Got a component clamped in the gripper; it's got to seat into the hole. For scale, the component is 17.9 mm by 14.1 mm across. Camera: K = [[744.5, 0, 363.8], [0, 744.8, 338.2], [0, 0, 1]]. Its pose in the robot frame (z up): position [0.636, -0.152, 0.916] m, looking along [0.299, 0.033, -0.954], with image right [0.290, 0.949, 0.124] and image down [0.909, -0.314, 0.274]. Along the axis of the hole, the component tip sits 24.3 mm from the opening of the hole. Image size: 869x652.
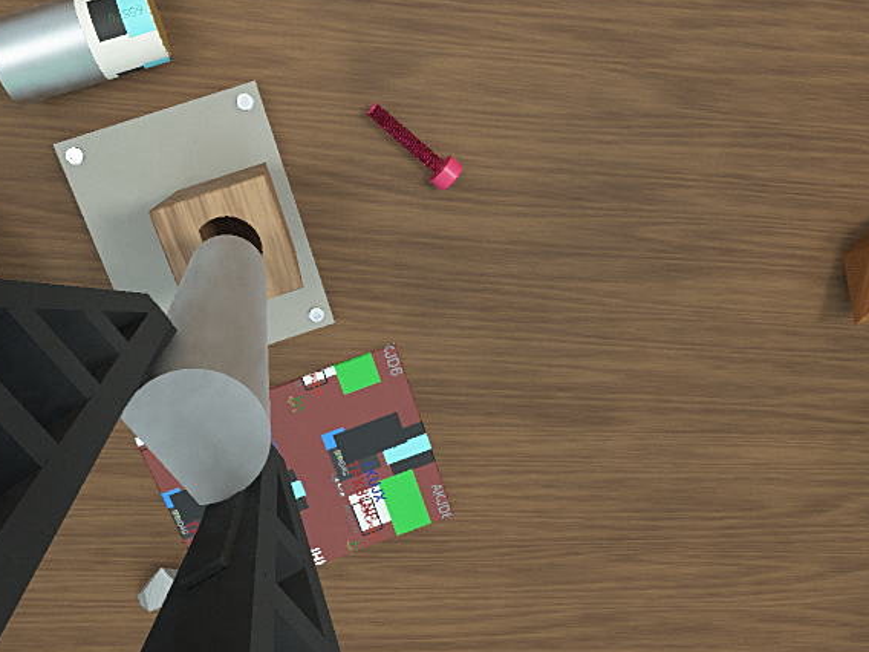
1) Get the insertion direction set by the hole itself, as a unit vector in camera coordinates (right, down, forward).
[-0.12, -0.27, 0.95]
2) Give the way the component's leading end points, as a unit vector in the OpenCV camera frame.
[-0.13, -0.30, 0.94]
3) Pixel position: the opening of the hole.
[227, 250]
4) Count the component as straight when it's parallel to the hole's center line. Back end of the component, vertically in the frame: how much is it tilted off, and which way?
2°, down
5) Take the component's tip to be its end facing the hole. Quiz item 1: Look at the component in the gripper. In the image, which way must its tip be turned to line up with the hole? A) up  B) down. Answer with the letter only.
B
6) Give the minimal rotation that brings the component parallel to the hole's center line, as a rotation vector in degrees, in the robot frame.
[0, -2, 0]
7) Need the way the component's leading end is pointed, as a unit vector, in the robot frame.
[-0.03, 0.00, -1.00]
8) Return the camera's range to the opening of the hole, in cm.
20.3 cm
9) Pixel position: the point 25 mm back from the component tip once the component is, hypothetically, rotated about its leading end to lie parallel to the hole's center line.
[221, 295]
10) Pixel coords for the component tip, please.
[227, 272]
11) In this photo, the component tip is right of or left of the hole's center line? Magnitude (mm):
1.1 mm right
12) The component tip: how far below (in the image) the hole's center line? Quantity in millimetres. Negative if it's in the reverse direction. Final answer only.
1.2
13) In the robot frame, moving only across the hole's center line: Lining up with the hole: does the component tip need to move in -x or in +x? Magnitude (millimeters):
1.5 mm -x
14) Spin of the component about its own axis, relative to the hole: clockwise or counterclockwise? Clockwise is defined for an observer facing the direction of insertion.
Counterclockwise
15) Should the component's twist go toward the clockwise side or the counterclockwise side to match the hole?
clockwise
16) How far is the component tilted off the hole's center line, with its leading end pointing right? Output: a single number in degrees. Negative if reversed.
0
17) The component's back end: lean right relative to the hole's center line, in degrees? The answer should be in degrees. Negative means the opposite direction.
0
